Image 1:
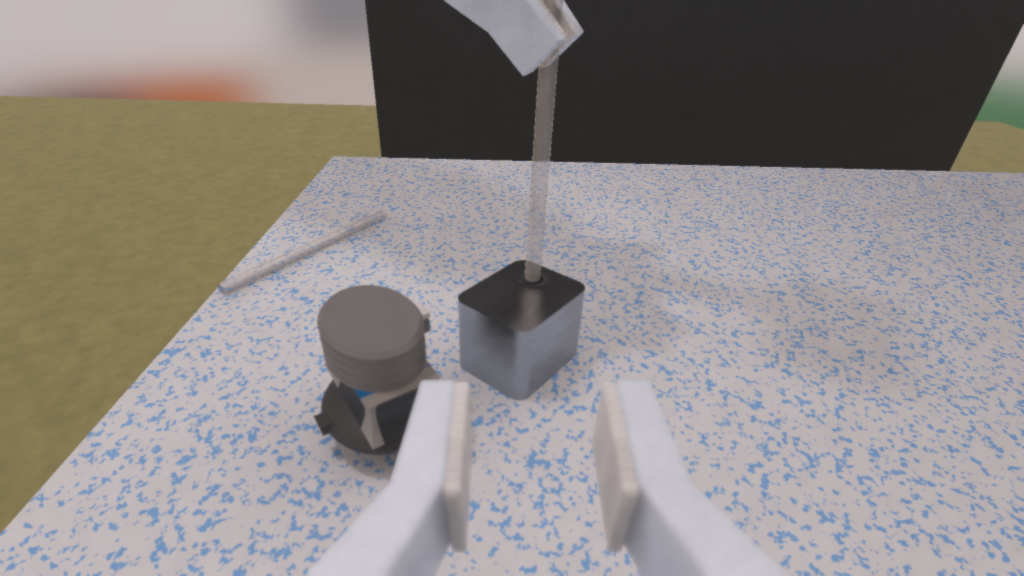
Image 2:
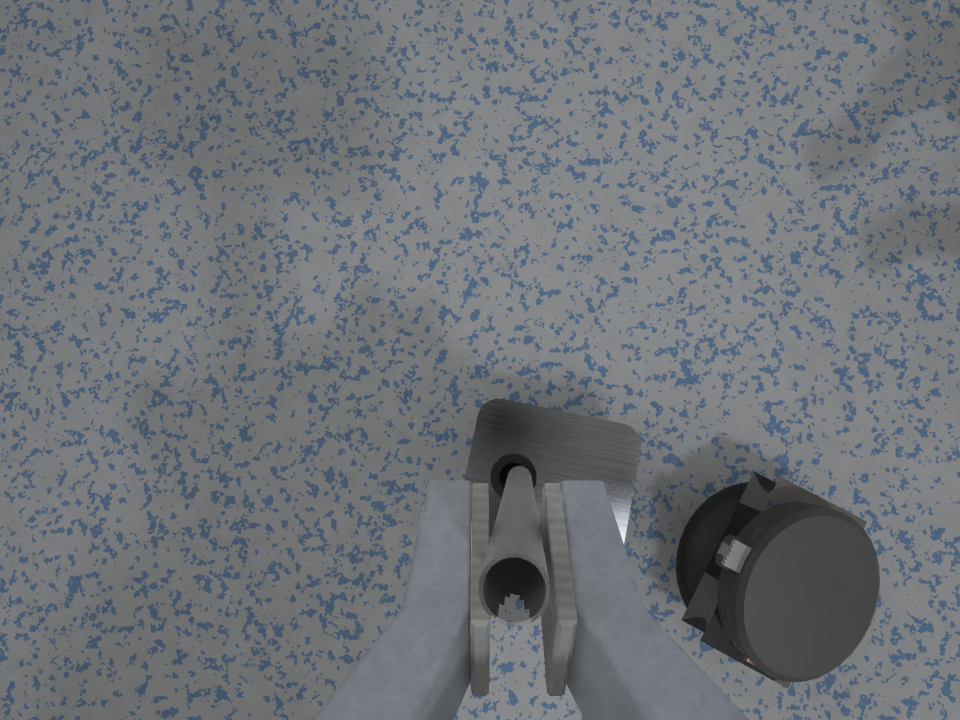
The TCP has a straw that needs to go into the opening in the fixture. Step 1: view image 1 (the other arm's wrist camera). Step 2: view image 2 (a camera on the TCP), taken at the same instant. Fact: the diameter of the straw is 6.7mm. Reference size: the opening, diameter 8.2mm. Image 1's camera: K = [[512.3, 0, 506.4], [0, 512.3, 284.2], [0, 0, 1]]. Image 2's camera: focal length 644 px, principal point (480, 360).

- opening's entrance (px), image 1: (534, 278)
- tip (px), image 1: (532, 278)
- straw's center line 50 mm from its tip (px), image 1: (540, 166)
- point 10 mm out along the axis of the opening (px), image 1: (535, 259)
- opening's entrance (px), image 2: (513, 477)
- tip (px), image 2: (519, 478)
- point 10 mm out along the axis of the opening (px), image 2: (514, 480)
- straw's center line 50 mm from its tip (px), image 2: (518, 499)
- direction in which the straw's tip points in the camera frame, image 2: [0.07, 0.10, 0.99]
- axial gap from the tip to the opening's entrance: 1.2 mm
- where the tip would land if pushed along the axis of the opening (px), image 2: (519, 477)
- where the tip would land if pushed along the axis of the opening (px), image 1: (532, 280)
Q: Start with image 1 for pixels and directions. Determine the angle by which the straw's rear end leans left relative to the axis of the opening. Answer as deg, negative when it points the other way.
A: -1
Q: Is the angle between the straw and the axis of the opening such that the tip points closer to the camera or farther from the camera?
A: closer
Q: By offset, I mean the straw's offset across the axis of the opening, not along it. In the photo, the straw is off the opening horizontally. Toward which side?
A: The left side
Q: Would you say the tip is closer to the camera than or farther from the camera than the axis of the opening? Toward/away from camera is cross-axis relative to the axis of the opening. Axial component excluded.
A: closer
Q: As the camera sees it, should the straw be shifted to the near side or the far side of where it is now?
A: the far side
